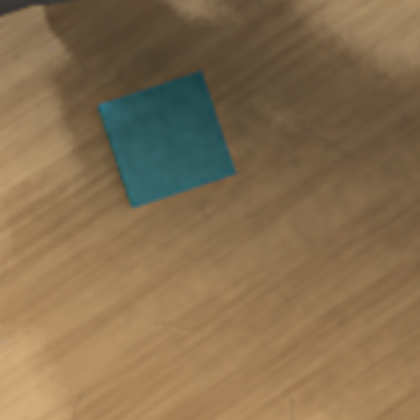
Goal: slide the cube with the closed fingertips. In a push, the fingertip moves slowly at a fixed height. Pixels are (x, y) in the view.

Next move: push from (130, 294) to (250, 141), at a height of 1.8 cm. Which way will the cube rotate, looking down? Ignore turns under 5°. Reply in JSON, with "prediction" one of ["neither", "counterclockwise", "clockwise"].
{"prediction": "counterclockwise"}
